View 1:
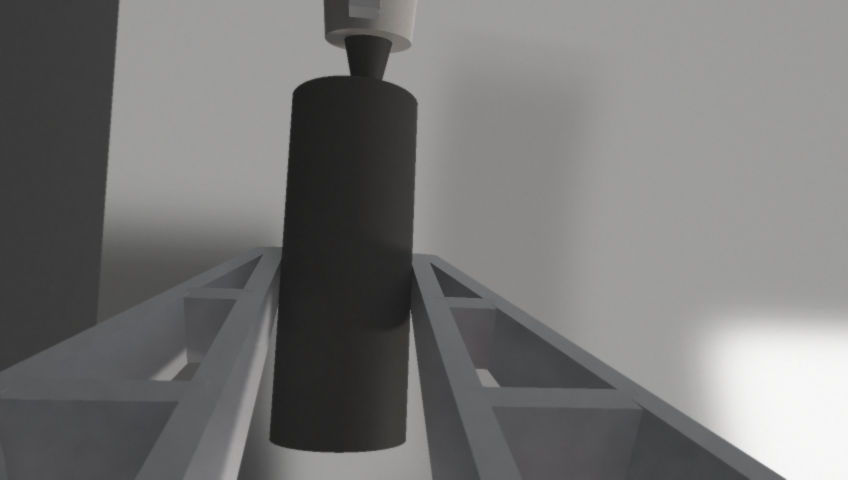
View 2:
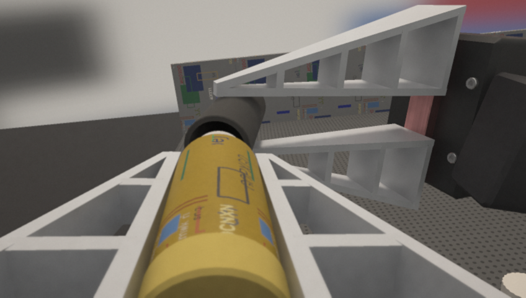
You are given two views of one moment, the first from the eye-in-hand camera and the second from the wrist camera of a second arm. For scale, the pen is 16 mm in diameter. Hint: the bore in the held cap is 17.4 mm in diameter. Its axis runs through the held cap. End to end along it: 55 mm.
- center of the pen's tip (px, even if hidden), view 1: [366, 84]
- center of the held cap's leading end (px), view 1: [355, 100]
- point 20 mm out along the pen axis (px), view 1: [360, 204]
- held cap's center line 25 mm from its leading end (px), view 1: [348, 248]
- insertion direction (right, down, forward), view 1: [0.05, -1.00, -0.05]
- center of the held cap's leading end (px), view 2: [216, 148]
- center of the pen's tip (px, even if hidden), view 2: [218, 146]
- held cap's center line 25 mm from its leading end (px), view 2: [231, 125]
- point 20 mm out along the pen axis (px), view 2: [219, 126]
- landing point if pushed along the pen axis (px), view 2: [216, 151]
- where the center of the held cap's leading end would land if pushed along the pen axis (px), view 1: [356, 84]

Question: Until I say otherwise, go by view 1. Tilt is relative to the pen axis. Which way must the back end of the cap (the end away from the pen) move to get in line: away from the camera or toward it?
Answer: Away from the camera

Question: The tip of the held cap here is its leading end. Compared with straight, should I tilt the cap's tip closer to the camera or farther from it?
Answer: Closer to the camera.

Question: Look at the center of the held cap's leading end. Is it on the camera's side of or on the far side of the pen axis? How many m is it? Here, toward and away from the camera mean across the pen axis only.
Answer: 0.0005 m to the far side

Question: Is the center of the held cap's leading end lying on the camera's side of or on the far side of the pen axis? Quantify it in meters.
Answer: 0.0005 m to the far side

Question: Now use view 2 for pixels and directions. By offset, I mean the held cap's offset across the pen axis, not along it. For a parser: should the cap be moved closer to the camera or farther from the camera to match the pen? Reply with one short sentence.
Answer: It should be moved closer to the camera.

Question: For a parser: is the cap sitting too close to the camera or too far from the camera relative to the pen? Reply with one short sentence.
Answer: It is too far from the camera.
